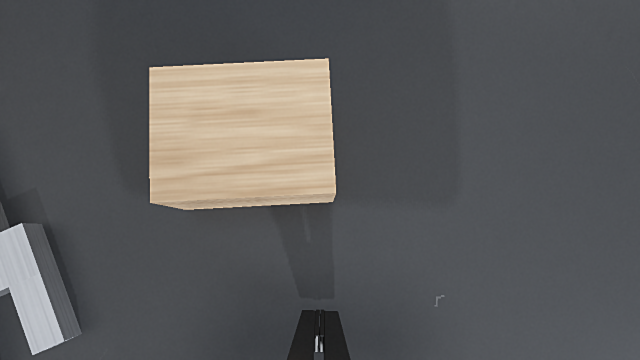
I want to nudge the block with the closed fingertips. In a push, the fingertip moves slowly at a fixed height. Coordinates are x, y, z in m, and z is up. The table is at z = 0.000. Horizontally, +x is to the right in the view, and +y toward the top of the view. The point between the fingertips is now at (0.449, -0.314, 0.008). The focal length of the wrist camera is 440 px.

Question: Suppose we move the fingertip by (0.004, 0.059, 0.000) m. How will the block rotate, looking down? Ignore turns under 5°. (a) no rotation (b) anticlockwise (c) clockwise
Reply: b
